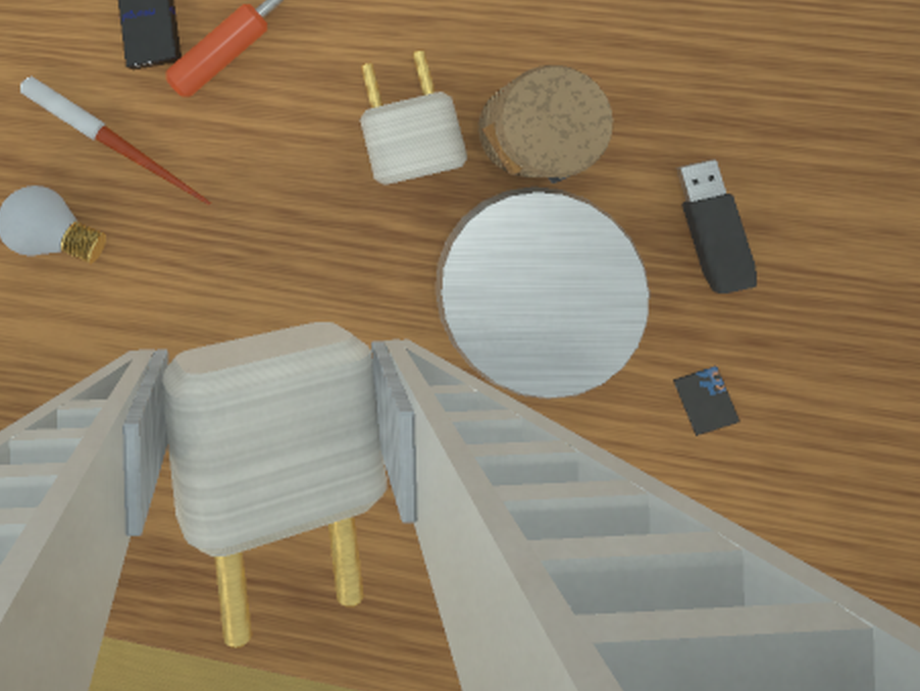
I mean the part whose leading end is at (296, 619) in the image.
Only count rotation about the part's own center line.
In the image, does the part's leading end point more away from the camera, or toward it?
away
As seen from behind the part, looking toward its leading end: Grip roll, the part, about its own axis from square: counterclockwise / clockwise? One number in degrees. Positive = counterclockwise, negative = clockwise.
17.3
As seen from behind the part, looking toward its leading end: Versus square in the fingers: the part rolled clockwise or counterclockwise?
counterclockwise
